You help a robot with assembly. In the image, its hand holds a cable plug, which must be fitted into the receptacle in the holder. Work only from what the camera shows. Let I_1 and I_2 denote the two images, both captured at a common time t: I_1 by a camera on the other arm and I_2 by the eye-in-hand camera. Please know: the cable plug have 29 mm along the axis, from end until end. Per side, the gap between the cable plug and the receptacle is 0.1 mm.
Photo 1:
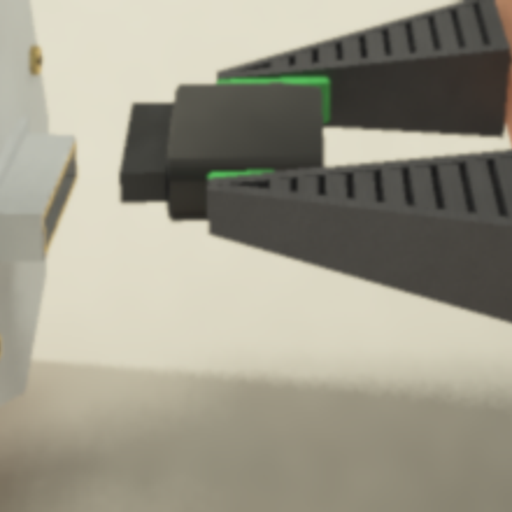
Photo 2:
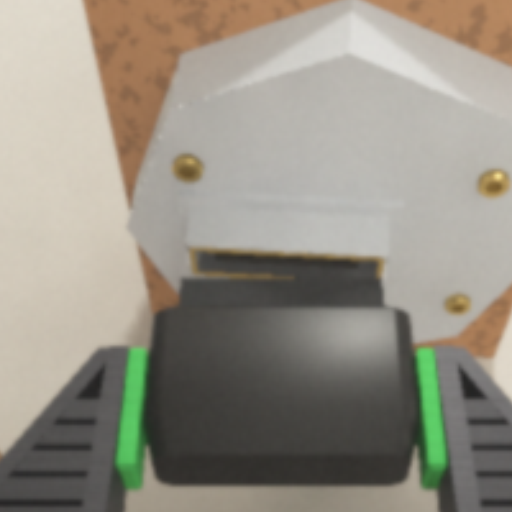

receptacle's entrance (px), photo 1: (61, 196)
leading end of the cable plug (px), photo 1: (125, 151)
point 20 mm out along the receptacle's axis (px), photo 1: (193, 198)
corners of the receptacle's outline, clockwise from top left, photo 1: (75, 145), (76, 175), (45, 250), (43, 219)
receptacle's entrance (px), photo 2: (286, 266)
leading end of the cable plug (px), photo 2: (281, 287)
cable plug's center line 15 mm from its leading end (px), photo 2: (281, 376)
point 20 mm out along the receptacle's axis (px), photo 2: (276, 374)
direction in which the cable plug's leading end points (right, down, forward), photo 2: [0.00, -0.86, 0.52]
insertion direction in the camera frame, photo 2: [0.07, -0.86, 0.51]
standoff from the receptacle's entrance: 10.1 mm
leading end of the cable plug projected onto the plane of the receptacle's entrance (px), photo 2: (286, 233)
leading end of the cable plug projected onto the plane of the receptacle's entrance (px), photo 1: (58, 150)

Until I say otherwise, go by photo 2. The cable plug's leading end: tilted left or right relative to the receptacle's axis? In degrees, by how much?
4° left

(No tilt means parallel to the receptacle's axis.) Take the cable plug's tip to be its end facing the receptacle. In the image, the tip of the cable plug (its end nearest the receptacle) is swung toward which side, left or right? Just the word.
left

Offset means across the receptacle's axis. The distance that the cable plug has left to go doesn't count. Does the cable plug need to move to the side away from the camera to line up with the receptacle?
Yes

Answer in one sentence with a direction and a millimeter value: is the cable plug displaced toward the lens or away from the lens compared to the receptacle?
It is displaced 7.2 mm toward the lens.

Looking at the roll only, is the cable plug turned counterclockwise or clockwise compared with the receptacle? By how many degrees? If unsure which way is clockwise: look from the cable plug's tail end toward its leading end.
0°
